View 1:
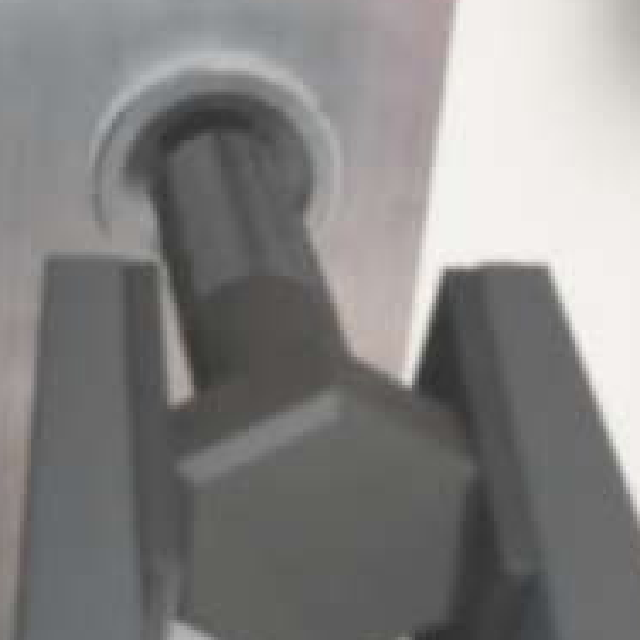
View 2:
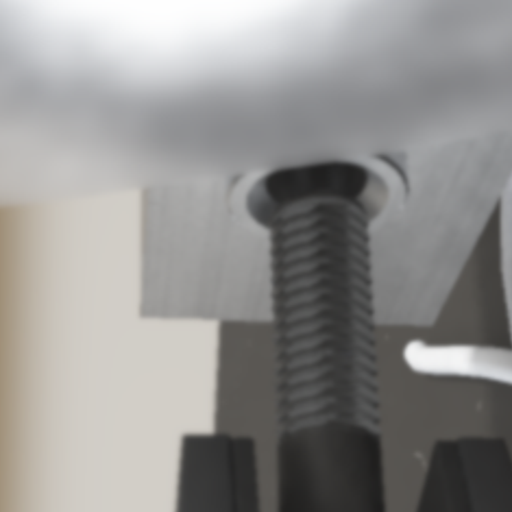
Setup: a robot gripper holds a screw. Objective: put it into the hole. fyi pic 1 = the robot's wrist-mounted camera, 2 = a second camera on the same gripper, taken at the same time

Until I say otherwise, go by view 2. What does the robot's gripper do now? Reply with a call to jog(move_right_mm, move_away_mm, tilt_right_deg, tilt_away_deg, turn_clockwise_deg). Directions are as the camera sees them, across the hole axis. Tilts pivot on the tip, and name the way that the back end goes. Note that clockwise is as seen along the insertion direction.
jog(0.0, -0.1, 0, 0, 0)
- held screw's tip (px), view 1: [219, 191]
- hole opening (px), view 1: [217, 183]
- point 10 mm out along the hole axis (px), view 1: [233, 238]
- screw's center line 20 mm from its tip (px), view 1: [253, 310]
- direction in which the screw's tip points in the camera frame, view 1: [-0.03, -0.43, 0.90]
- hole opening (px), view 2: [317, 200]
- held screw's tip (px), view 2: [318, 216]
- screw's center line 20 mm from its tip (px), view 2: [326, 400]
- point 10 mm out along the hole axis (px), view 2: [321, 288]
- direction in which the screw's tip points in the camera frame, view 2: [0.00, -0.94, 0.35]
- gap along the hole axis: 2 mm
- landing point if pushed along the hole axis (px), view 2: [317, 200]
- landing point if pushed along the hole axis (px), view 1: [216, 182]
